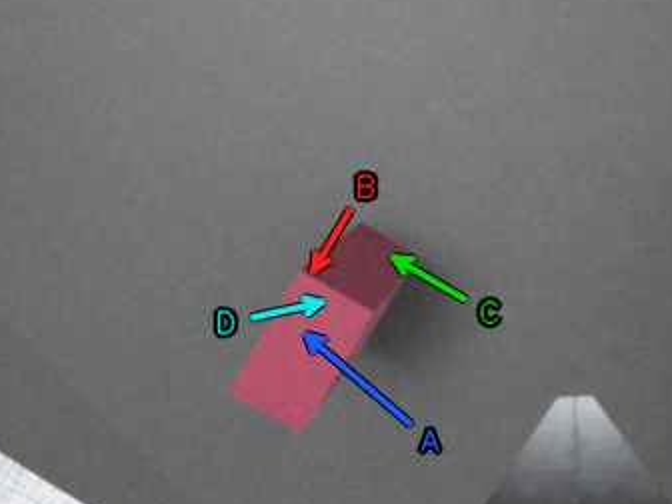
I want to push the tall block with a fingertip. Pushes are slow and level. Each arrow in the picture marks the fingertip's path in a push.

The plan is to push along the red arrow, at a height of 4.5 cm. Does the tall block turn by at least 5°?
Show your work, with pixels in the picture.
The push goes from [349, 210] to [314, 270].
In the picture, it goes mostly down.
The center of mass is at [334, 315]. Projected to the push's height, it's at [327, 323].
The push's line passes left of the center of mass.
Pushing down, left of the center of mass, turns it counterclockwise.
Answer: Yes
